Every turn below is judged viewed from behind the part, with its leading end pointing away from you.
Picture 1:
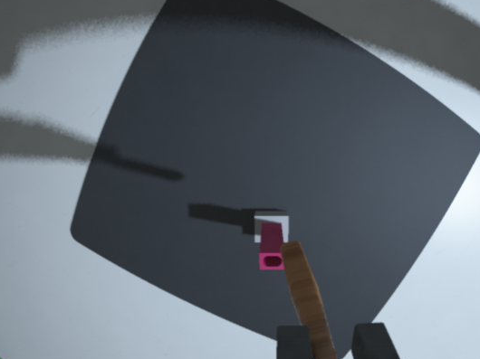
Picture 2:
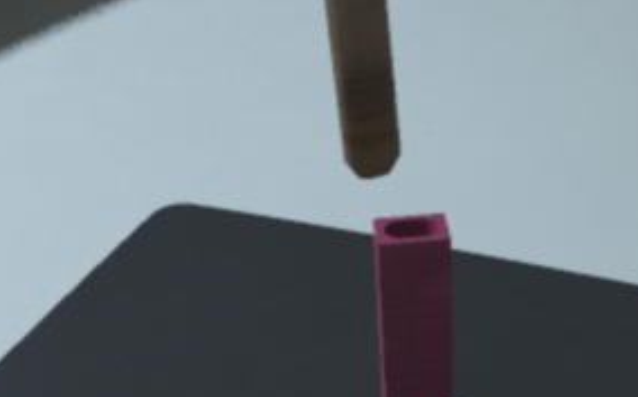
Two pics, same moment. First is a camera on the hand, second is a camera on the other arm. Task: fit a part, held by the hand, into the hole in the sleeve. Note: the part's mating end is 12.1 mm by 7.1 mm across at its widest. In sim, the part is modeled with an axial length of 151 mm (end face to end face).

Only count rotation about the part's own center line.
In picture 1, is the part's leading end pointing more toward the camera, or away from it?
away
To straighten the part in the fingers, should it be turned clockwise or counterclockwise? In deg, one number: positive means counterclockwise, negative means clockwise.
-14.0
